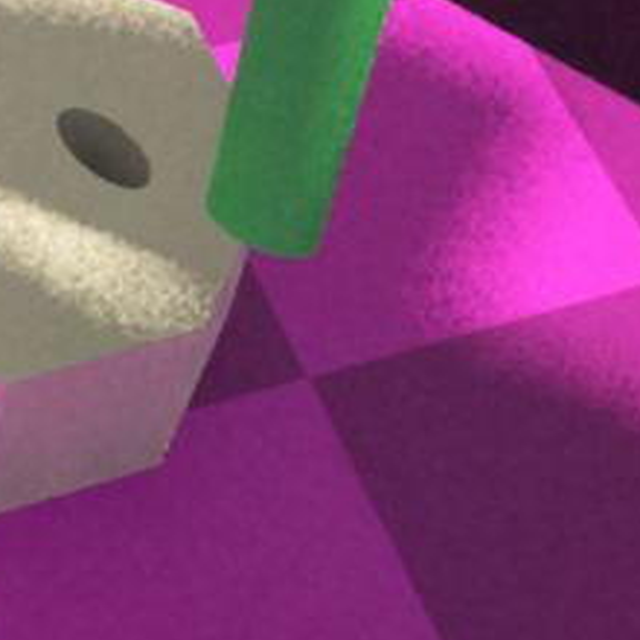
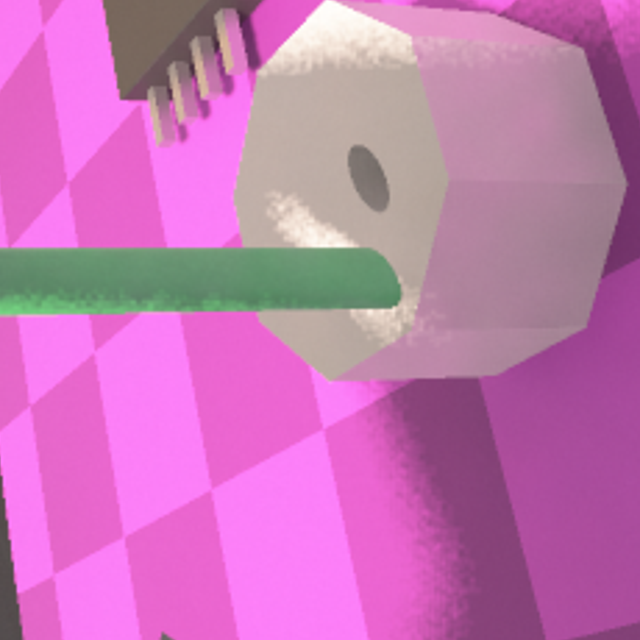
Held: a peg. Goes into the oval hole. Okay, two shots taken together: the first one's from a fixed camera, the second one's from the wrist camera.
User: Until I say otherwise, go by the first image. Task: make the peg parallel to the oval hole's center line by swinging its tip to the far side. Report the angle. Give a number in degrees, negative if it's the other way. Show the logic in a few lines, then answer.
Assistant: If it were straight, the peg would be seen about 34° from end-on
It's seen about 33° from end-on
Its tail end leans 34 - 33 = 1° to the near side, so its tip points to the far side
=> -1
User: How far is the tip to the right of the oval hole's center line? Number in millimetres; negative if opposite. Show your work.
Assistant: Tip at (262, 223), oval hole at (104, 148)
Gap along the axis ≈ 6.4 mm
Pushed straight in, it lands at (246, 269)
Its miss has a component of 170.1 px right
Scale that way ≈ 13.31 px/mm
Offset = 170.1 / 13.31 = 12.8 mm
=> 12.8
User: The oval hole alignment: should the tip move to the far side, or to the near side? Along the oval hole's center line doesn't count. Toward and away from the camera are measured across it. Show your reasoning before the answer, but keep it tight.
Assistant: The first image: tip at (262, 223), oval hole at (104, 148)
The second image: tip at (377, 277), oval hole at (368, 177)
Let g be the gap along the axis, d the offset away from the first image's camera, and s the offset to the right in the first image
s ≈ 12.8 mm
In the first image it looks -2.8 mm out along the axis: 0.58 g + 0.82 d - 0.04 s = -2.8
In the second image it looks -1.2 mm out along the axis: 0.82 g - 0.1 d - 0.56 s = -1.2
Solving: g = 6.4 mm, d = -7.3 mm
=> far side
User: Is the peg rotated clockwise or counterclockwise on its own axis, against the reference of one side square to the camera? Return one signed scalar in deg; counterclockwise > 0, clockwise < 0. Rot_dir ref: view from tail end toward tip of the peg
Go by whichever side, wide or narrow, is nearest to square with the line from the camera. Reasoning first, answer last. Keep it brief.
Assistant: Across its tip, its midline runs from (208, 197) to (316, 249)
Square to the camera, that would run from (203, 208) to (321, 238)
So it's rolled about 13° clockwise
=> -13
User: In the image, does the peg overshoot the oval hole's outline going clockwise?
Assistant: No.
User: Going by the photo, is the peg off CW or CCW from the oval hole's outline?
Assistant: It's off 17° CCW.
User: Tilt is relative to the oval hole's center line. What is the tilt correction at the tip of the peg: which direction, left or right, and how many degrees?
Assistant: Left, 2°
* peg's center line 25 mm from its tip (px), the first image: (314, 20)
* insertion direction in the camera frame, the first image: [0.00, 0.59, 0.81]
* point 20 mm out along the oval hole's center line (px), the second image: (197, 172)
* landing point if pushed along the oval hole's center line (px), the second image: (432, 277)
